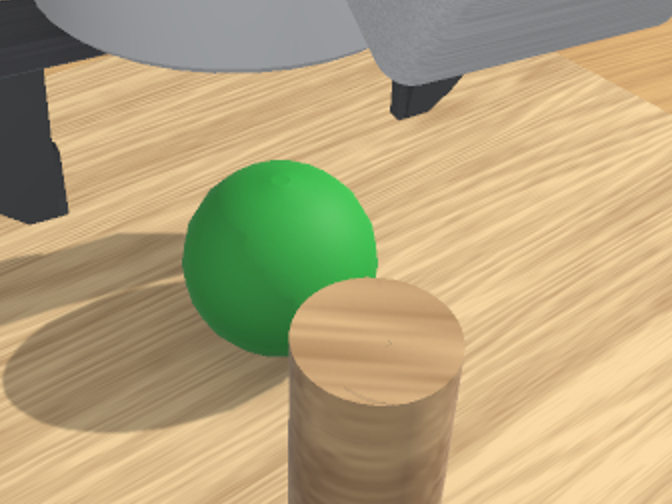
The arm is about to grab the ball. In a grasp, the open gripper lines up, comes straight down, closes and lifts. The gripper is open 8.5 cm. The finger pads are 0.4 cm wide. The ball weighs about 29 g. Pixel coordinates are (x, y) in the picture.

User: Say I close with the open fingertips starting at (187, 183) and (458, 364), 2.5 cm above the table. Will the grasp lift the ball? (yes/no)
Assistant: yes
